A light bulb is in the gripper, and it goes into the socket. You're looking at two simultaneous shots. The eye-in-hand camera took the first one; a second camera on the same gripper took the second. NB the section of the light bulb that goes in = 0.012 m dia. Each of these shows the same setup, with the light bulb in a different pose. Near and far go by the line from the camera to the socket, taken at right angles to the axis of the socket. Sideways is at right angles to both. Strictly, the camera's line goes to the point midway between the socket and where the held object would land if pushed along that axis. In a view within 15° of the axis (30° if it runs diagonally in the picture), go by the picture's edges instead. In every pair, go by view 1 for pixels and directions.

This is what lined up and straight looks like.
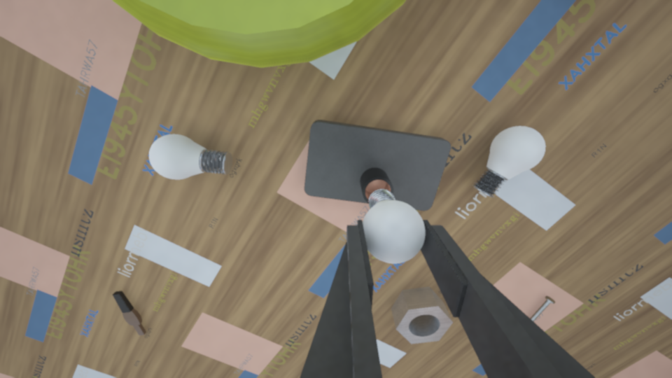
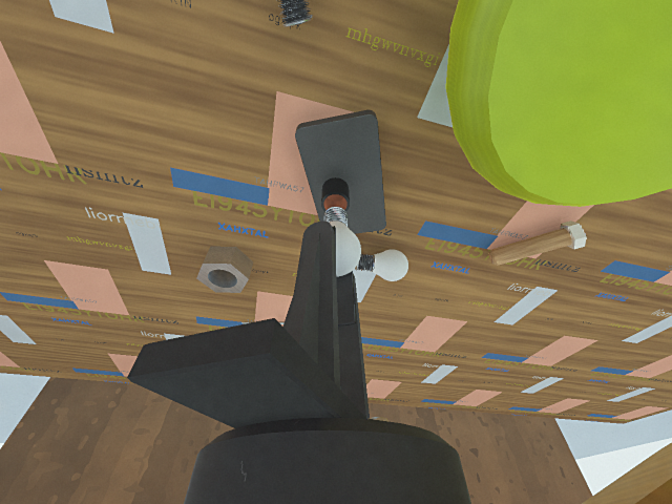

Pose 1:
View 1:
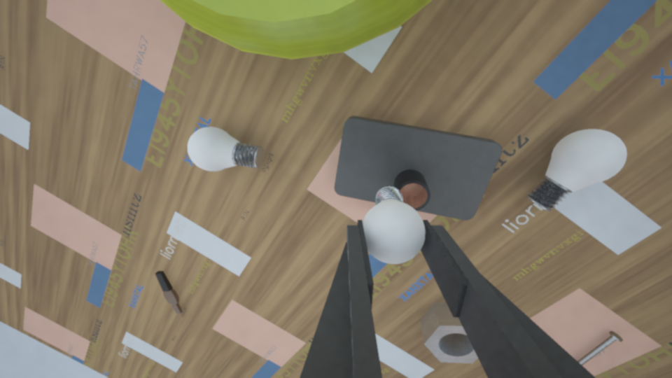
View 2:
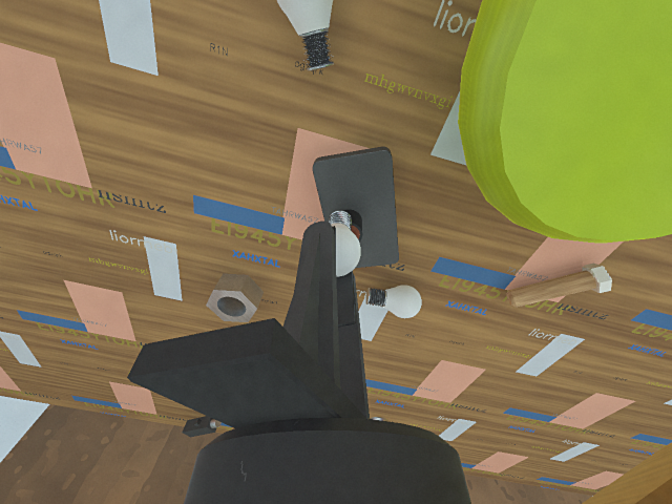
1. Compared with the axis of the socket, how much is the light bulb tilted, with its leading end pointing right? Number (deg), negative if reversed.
-1
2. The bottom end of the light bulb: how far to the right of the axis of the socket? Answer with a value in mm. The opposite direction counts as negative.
-10.4
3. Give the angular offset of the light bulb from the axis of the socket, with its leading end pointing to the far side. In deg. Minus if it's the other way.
-3
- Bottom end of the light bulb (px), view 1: (388, 197)
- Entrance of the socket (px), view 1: (412, 196)

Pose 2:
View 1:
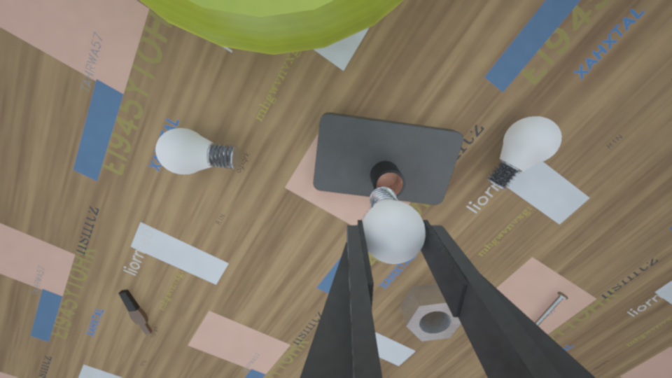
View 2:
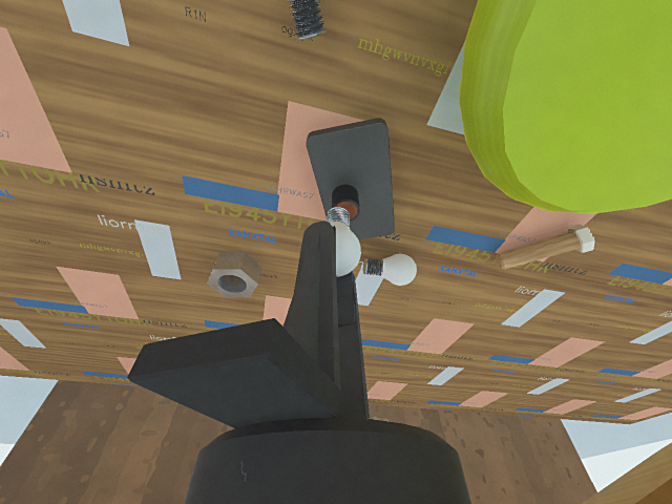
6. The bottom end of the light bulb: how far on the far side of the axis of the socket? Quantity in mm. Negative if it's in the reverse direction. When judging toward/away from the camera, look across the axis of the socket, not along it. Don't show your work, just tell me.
0.6
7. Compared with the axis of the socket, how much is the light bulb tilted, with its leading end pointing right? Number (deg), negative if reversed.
2
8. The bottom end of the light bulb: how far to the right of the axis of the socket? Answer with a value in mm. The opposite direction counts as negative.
-5.4
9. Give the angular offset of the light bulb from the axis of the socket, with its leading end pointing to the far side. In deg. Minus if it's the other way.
-2
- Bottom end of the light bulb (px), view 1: (382, 198)
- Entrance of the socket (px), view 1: (389, 184)

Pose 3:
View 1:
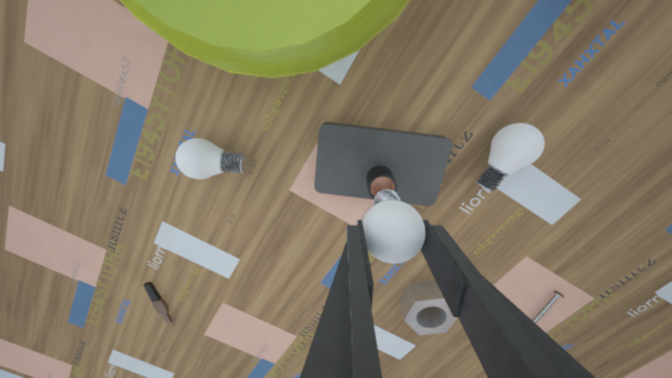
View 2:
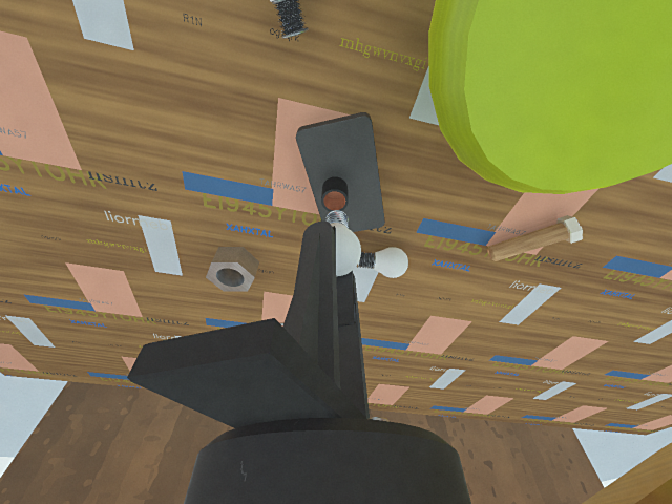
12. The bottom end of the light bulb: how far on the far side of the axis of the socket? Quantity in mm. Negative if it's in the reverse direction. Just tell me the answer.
-1.6
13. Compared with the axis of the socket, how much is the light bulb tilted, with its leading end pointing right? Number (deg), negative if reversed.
3
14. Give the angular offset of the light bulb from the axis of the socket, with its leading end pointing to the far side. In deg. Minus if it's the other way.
1
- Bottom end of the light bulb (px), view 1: (386, 200)
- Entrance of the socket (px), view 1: (382, 187)

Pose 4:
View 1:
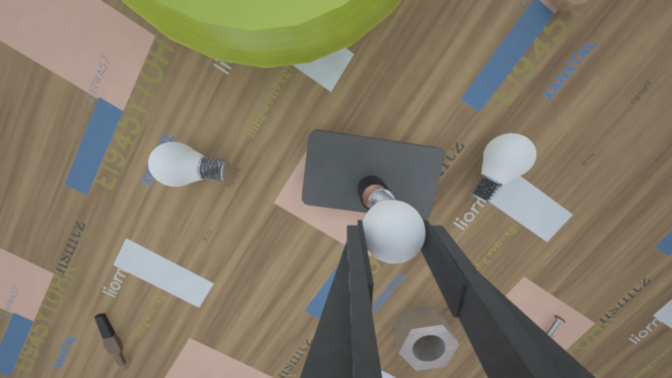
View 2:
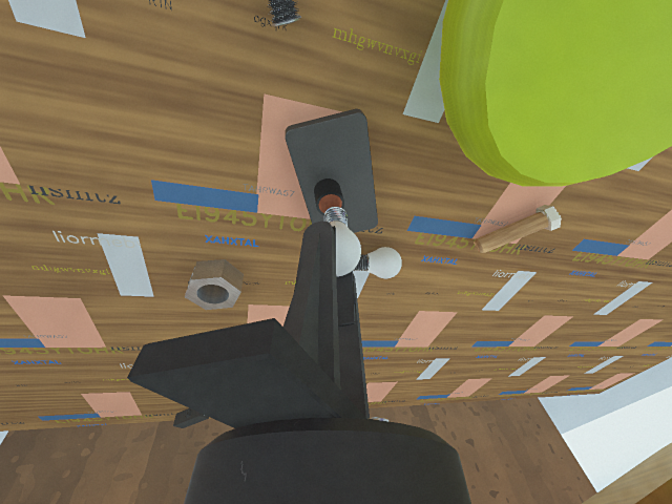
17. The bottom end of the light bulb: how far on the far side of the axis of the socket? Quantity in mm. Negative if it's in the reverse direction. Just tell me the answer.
-0.4
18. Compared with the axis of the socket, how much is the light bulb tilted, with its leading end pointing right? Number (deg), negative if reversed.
5
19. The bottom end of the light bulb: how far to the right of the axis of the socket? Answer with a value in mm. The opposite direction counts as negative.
1.6
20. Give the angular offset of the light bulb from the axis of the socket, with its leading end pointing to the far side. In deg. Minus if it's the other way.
-7
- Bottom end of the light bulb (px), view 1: (381, 200)
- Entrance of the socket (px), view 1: (375, 196)

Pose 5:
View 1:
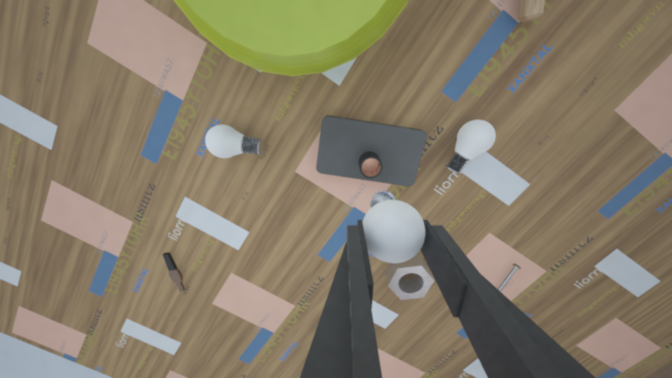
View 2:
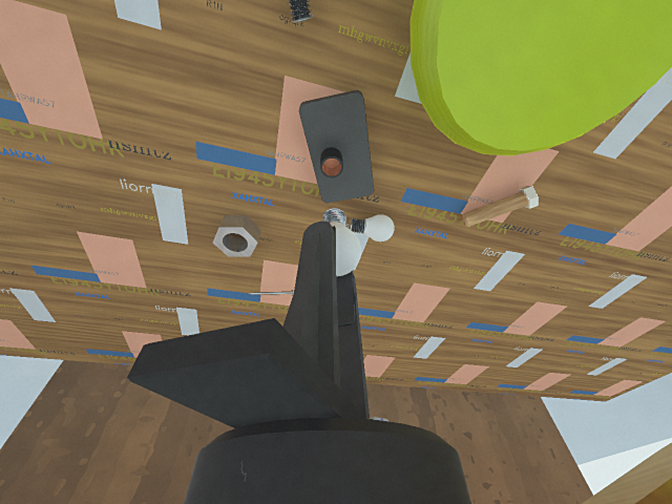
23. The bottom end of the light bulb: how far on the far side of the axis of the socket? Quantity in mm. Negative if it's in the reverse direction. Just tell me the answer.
0.0
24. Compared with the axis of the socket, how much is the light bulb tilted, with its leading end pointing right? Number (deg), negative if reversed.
0
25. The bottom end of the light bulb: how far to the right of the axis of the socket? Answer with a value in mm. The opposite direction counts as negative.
0.0
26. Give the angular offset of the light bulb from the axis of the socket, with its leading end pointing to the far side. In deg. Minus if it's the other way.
0
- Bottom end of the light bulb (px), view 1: (382, 202)
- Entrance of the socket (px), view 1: (371, 167)
